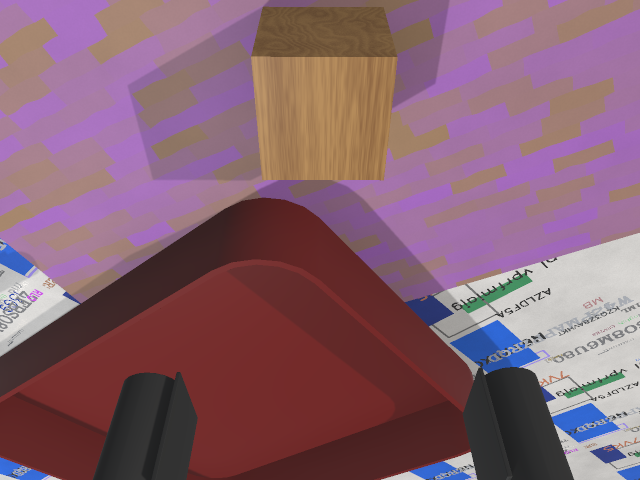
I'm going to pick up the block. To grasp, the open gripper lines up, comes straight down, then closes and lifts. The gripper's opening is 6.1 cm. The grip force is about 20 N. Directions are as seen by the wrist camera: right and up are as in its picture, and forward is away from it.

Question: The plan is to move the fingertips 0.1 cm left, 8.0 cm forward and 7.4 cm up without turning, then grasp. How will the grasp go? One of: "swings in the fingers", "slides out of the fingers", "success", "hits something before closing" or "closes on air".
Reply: closes on air
